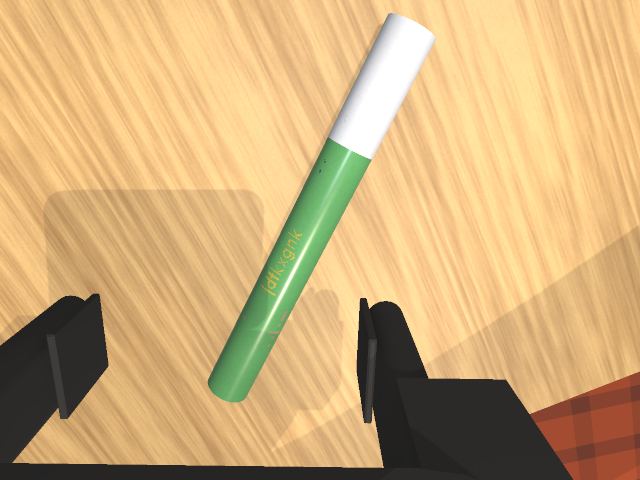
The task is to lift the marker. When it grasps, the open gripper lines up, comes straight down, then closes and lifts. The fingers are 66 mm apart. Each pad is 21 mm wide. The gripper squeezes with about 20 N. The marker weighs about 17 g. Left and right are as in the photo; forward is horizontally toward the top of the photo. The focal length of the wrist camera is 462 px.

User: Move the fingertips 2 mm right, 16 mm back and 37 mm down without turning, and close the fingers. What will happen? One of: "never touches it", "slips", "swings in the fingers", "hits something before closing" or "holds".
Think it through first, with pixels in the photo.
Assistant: Open fingertips: (163, 319) and (352, 322)
Their height above the table: 14 mm
Way in: clear.
The fingers overlap it by 2 mm from their tips.
They meet a corner or a slope.
That's too steep for friction to hold.
Answer: slips

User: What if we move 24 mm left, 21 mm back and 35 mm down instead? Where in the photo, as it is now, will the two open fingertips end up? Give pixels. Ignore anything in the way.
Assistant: (87, 334) and (277, 337)

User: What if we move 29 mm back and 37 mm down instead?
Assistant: (161, 352) and (347, 355)

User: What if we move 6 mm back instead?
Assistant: (108, 351) and (357, 355)

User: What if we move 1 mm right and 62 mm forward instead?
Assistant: (72, 79) and (370, 86)

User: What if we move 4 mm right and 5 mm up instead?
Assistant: (111, 339) and (373, 343)

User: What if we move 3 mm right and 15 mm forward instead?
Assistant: (107, 277) and (369, 282)

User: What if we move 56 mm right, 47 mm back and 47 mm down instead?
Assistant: (319, 381) and (488, 383)
